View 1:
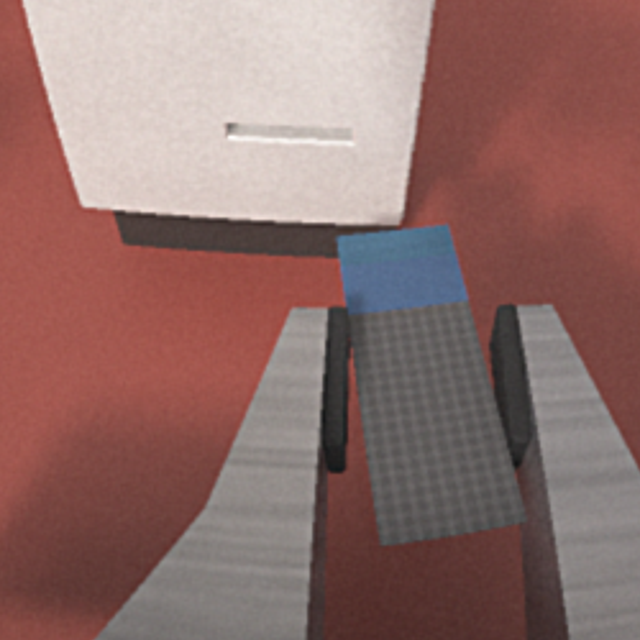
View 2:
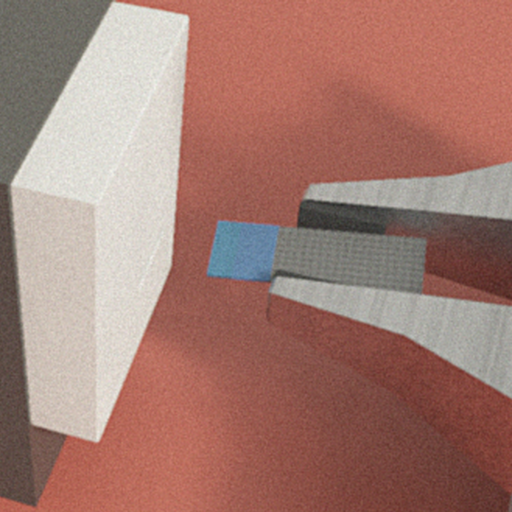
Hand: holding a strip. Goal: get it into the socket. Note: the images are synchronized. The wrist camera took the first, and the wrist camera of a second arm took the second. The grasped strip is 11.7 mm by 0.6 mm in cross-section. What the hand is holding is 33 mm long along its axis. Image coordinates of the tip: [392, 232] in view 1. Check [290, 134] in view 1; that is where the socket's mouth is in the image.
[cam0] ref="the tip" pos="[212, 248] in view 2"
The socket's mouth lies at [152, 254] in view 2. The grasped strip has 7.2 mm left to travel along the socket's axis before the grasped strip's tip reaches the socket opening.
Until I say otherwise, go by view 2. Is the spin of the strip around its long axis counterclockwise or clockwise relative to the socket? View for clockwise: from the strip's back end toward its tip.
counterclockwise
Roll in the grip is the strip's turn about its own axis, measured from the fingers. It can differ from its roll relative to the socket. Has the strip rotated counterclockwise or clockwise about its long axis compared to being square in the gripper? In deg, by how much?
0°
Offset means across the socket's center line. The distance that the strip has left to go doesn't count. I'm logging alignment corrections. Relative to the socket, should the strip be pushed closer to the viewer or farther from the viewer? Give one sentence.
It should be pushed closer to the viewer.
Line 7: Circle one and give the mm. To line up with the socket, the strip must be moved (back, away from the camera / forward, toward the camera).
Forward, toward the camera, 13 mm
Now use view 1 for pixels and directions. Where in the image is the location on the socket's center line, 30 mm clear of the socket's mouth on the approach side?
[270, 403]
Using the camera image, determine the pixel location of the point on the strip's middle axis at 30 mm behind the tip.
[447, 499]
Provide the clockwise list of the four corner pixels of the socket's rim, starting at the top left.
[227, 124], [353, 130], [352, 143], [228, 137]
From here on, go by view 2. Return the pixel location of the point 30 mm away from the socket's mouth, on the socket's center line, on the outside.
[345, 300]
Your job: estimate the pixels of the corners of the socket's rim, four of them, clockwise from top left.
[164, 221], [164, 230], [139, 288], [139, 279]
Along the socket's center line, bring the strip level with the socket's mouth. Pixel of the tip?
[170, 238]
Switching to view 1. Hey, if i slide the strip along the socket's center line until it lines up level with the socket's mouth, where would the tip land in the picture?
[390, 180]
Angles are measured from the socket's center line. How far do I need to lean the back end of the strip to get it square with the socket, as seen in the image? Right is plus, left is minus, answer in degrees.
-6°
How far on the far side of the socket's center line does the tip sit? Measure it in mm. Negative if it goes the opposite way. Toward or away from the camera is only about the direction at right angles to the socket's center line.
+7
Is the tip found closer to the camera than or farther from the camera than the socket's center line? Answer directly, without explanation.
farther
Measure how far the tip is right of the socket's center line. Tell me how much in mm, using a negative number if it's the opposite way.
+11
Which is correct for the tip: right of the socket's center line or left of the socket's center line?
right
